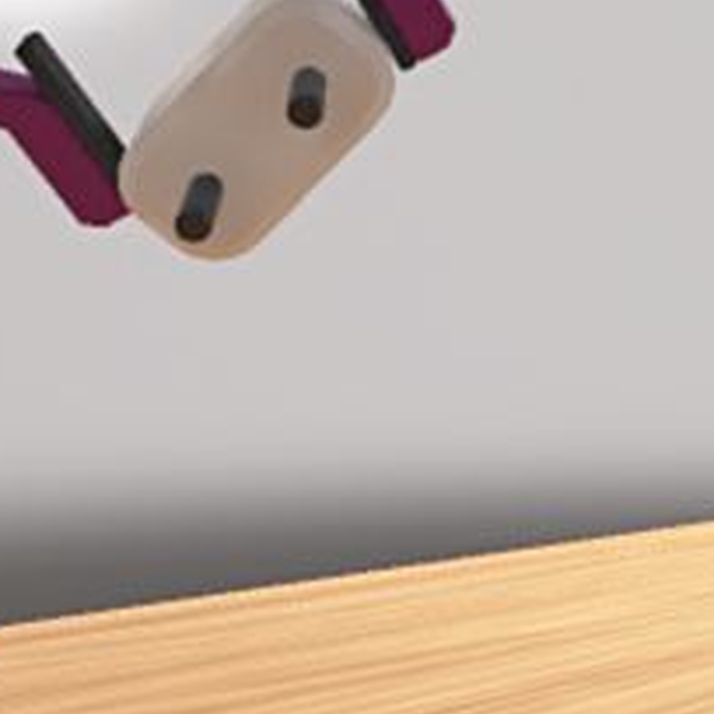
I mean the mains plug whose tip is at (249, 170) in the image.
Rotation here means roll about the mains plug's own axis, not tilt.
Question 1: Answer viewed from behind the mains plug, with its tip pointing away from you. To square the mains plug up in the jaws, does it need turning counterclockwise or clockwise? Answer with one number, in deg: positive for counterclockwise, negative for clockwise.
+17.4
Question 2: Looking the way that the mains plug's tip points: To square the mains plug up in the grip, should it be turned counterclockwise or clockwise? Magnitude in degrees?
counterclockwise, 17.4°
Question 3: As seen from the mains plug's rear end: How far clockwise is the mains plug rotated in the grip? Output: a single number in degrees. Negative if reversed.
+17.4
